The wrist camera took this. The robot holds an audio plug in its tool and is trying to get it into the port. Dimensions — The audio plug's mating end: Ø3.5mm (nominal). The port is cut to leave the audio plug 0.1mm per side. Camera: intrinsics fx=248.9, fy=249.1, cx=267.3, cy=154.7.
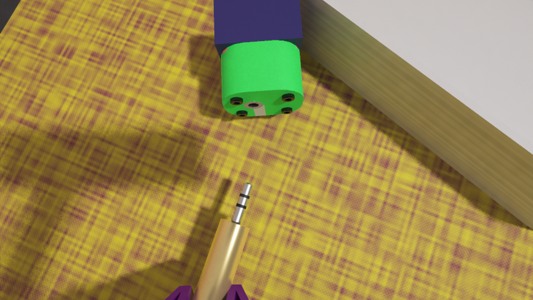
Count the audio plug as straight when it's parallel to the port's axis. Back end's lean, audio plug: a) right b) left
b
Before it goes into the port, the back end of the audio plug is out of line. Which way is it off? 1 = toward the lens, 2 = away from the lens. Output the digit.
1
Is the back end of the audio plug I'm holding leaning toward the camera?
Yes.
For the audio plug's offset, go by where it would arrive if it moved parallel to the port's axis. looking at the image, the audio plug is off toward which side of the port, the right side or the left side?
the left side
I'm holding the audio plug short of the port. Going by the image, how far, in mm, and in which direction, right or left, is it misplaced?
2.8 mm, left
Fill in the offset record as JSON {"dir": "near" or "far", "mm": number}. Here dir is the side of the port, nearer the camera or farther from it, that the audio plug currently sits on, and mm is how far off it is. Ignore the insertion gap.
{"dir": "far", "mm": 3.2}
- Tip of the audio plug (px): (248, 183)
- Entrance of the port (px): (253, 105)
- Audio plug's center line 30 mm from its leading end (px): (218, 272)
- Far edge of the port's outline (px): (253, 107)
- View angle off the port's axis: 69°
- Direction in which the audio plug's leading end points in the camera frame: [0.30, -0.92, 0.25]
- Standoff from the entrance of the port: 27.3 mm
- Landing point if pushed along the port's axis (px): (245, 108)
